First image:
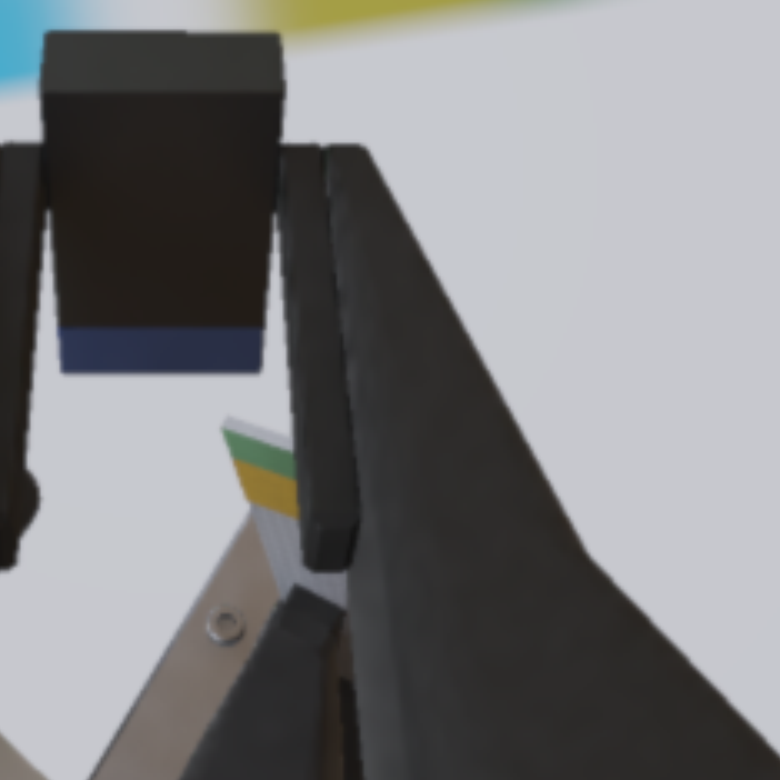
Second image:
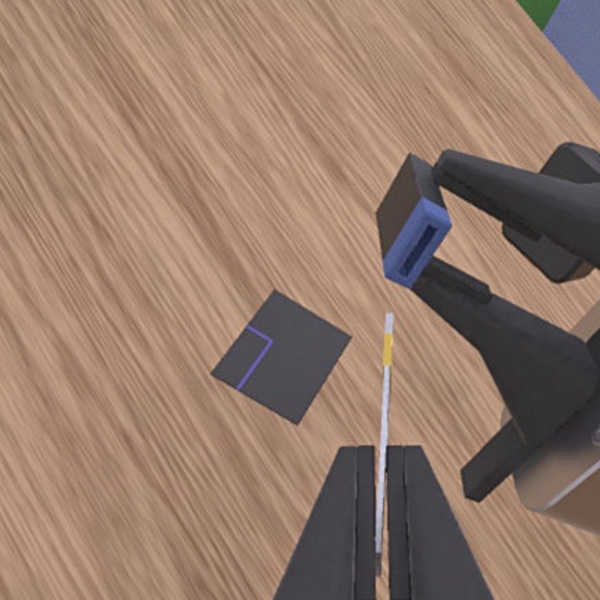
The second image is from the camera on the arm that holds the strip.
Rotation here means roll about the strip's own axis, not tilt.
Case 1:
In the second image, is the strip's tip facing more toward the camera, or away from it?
Away
